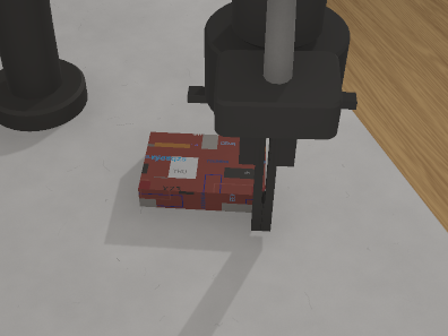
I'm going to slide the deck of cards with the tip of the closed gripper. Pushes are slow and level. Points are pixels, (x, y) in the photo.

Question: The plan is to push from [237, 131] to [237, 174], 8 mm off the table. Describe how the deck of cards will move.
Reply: It slides, and turns clockwise by about 30° (seen from above).
